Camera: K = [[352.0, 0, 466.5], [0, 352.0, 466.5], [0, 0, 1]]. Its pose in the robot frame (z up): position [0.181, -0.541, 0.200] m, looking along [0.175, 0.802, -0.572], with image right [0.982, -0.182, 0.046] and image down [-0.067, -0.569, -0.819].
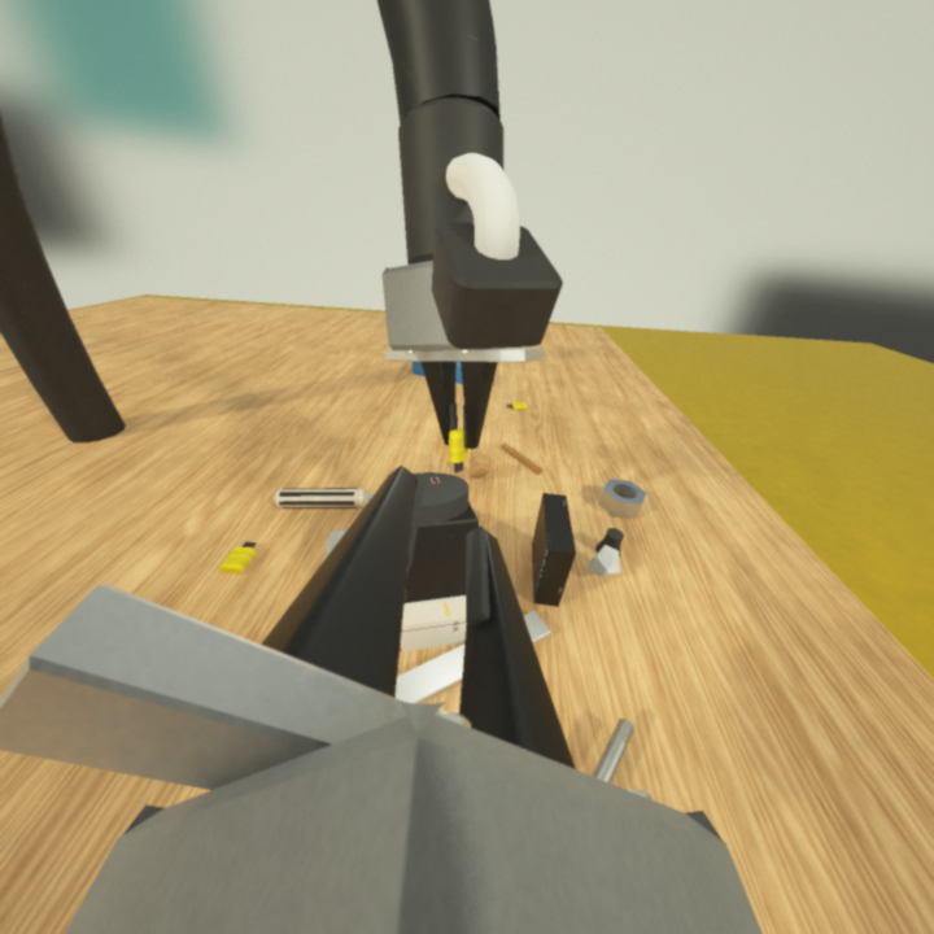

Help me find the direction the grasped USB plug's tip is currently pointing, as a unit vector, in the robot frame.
[-0.02, -0.31, -0.95]

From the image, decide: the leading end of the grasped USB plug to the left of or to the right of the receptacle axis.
right

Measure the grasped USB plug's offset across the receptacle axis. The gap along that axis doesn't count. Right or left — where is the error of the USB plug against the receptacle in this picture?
Right

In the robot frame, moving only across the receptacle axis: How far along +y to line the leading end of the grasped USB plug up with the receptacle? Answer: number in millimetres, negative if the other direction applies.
-11.1

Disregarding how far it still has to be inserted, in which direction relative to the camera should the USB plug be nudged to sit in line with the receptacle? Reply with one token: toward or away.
toward

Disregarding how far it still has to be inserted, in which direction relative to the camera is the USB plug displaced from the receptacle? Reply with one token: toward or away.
away

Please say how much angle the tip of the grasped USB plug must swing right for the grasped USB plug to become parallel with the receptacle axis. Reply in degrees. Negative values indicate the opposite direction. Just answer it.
+1

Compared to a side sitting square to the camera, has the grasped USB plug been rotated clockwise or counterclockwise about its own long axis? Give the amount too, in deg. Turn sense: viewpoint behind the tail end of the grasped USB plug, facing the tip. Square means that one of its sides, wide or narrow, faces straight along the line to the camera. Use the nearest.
Hard to tell from this view: probably between 62 deg clockwise and 18 deg clockwise. I'd look again from closer, or from another side.

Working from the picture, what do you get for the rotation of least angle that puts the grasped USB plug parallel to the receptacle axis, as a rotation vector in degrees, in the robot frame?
[1, -1, 0]

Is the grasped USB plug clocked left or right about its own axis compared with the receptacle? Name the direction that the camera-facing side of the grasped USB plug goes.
left

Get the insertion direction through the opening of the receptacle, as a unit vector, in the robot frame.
[0.00, -0.29, -0.96]
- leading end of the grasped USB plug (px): [458, 471]
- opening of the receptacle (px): [435, 480]
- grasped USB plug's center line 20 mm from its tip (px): [458, 438]
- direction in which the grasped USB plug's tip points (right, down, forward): [-0.01, 0.96, 0.29]
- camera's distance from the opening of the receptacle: 20.0 cm
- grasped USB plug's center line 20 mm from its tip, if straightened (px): [458, 439]
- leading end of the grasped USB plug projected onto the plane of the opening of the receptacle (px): [458, 471]
